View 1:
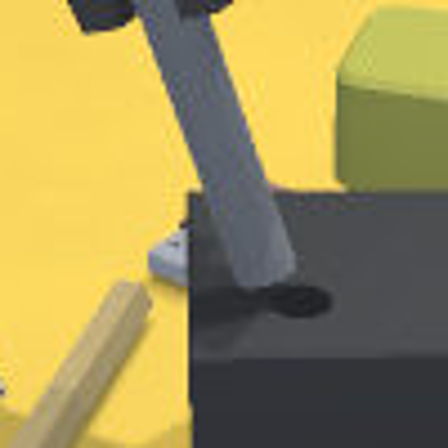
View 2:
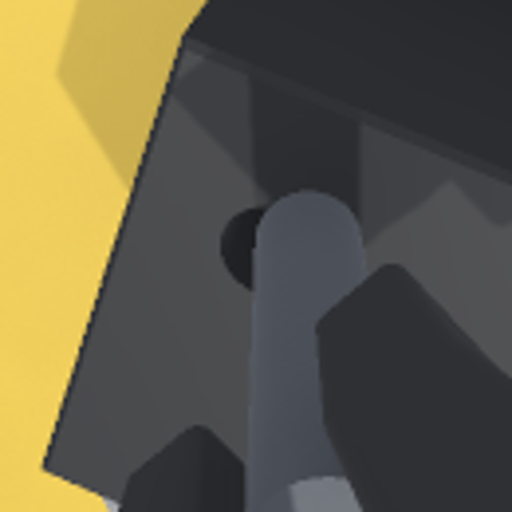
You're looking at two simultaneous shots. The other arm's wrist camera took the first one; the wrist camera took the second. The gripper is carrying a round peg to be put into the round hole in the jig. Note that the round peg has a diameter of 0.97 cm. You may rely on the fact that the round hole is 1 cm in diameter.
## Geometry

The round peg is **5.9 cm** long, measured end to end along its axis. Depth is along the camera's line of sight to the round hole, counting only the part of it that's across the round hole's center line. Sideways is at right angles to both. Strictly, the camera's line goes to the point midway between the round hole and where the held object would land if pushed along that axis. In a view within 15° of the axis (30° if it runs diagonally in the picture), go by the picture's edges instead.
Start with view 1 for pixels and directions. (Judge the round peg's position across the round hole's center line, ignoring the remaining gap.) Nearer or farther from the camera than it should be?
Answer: farther
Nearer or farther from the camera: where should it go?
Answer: nearer
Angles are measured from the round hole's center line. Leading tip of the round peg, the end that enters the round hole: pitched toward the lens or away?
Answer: Toward the lens
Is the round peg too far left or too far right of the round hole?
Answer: left
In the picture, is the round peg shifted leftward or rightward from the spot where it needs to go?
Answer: It's shifted leftward.
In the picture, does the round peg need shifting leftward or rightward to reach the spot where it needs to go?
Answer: It needs shifting rightward.
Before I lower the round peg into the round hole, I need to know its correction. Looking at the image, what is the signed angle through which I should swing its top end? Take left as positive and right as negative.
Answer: -18°
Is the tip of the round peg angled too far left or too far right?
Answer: Too far right
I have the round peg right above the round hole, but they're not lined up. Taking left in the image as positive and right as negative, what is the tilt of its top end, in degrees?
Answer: 18°
